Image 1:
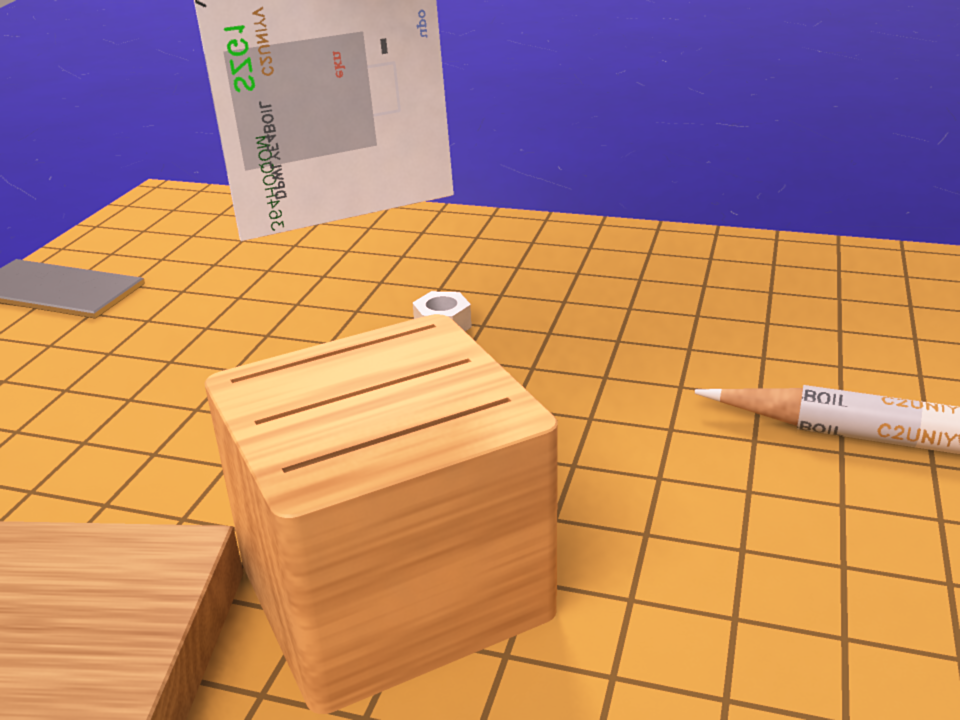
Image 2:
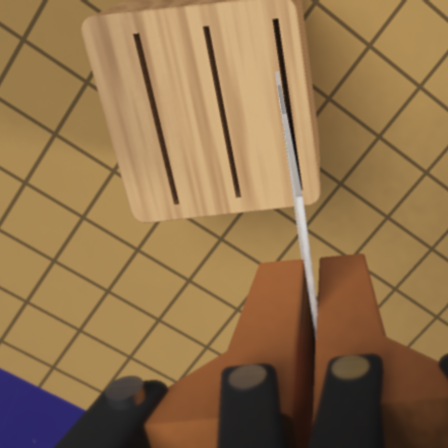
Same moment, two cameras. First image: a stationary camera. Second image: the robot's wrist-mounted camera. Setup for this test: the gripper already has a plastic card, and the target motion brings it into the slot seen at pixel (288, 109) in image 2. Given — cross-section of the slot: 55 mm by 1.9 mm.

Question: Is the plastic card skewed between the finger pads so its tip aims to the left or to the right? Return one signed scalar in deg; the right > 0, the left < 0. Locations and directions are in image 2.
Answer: -6.6

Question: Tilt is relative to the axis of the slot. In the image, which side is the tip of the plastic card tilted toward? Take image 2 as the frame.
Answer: Left

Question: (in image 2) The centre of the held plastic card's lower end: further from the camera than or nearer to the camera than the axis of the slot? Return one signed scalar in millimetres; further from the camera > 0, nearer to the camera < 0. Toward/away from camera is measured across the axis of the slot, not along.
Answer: 7.4

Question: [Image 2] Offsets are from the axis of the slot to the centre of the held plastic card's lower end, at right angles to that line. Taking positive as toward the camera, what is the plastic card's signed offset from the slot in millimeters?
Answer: -7.4 mm

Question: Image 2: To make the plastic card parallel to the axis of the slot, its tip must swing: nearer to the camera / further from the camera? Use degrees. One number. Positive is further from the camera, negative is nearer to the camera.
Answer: -1.2
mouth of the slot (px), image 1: (337, 352)
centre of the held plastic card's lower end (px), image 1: (351, 217)
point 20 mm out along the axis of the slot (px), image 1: (328, 281)
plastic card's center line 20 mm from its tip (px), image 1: (339, 134)
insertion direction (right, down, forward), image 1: [0.03, 0.85, 0.52]
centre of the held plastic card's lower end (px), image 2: (290, 171)
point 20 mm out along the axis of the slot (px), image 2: (286, 128)
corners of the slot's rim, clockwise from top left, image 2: (272, 20), (278, 20), (302, 189), (297, 189)
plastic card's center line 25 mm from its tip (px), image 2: (296, 206)
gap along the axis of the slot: 34.9 mm
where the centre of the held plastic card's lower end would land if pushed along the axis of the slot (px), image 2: (294, 133)
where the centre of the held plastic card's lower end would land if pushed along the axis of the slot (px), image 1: (365, 343)

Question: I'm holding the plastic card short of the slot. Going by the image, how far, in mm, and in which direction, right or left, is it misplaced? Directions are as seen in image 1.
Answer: 7.3 mm, right

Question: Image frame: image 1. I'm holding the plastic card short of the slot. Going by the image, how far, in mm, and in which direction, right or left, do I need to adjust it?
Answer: 7.3 mm, left
